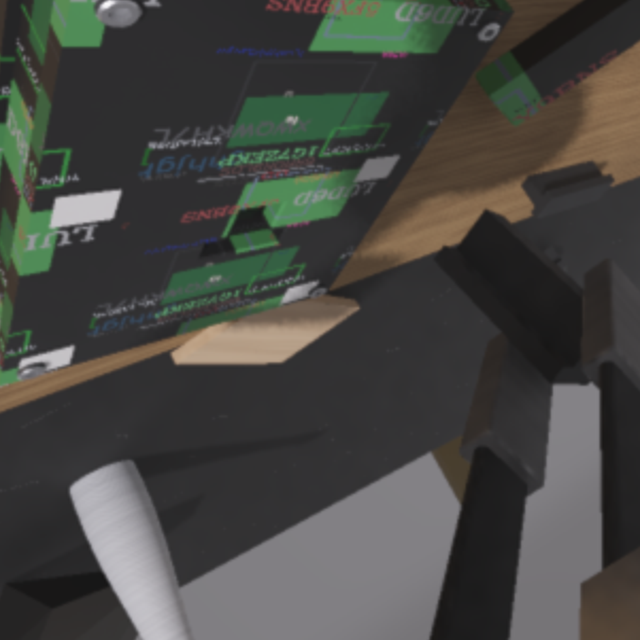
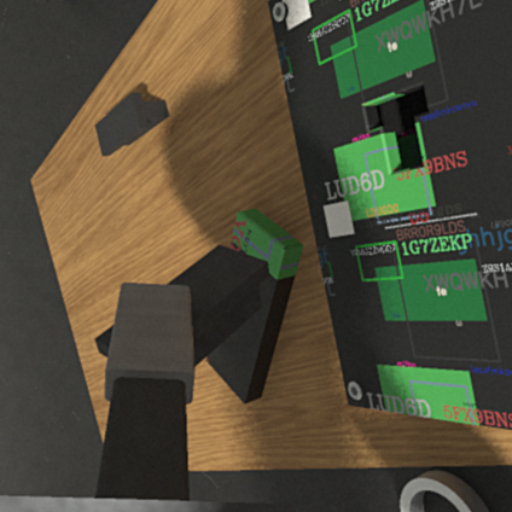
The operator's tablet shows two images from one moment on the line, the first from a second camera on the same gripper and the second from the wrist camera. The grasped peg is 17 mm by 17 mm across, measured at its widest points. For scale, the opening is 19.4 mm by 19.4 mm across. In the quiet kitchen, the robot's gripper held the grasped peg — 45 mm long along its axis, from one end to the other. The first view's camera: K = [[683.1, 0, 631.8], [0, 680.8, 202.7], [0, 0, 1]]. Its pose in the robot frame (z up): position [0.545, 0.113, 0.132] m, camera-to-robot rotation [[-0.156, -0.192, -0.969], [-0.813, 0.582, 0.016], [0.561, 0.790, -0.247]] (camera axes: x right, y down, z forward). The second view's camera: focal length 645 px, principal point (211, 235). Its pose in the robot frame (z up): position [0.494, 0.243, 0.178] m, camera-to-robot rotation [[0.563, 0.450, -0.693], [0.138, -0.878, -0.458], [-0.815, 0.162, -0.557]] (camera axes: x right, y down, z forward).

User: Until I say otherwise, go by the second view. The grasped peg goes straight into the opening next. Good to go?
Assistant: Not yet. Tilt the grasped peg's rear end 20° up in the image and 5° farther from the camera, pivoting on its tip. Twist it 25° counterclockwise, as seen from its rear end. Move the grasped peg 30.5 mm up in the image and 32.8 mm closer to the camera. Then slide it straight in.
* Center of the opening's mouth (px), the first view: (251, 229)
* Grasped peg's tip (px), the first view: (474, 238)
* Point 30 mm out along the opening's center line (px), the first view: (305, 330)
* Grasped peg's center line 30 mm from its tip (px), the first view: (550, 312)
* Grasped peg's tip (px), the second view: (246, 278)
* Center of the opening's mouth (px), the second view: (398, 132)
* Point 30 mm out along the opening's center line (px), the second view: (314, 141)
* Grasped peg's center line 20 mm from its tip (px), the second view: (197, 319)
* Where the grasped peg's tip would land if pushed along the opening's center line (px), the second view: (331, 256)
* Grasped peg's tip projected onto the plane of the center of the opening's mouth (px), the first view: (413, 140)
